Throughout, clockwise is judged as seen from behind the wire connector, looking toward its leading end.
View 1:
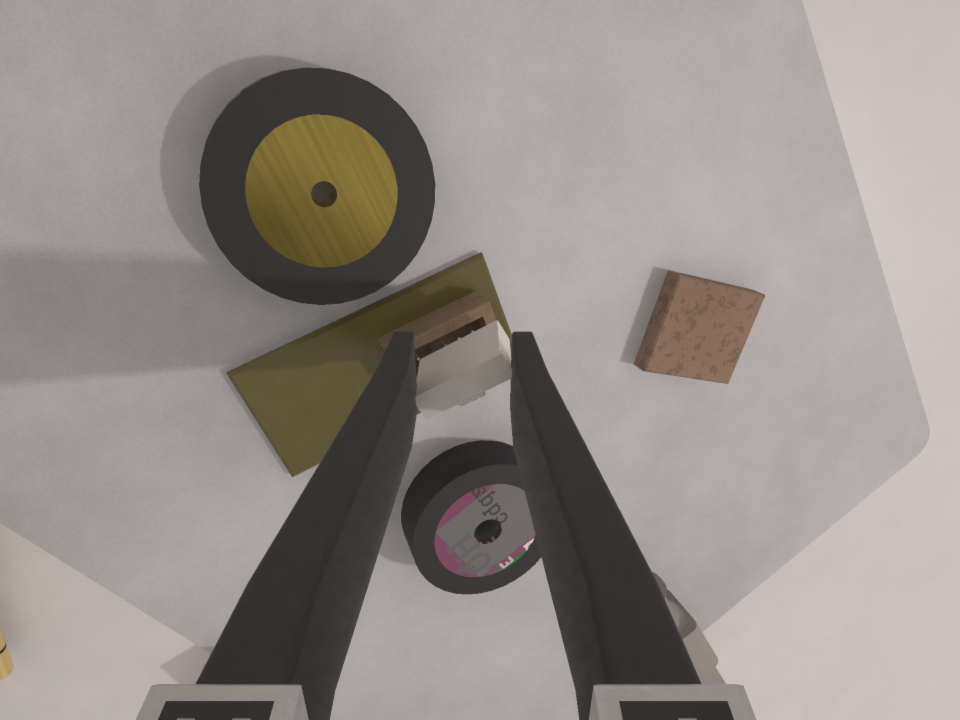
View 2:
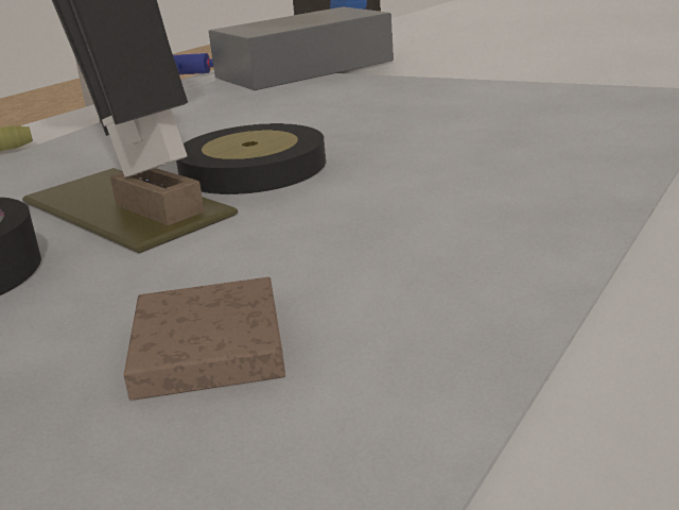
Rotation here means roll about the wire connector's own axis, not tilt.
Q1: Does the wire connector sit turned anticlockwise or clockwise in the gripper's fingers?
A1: Anticlockwise

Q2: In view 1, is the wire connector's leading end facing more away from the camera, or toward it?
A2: Away

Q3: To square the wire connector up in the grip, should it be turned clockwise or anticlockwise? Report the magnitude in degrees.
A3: Clockwise, 30 degrees
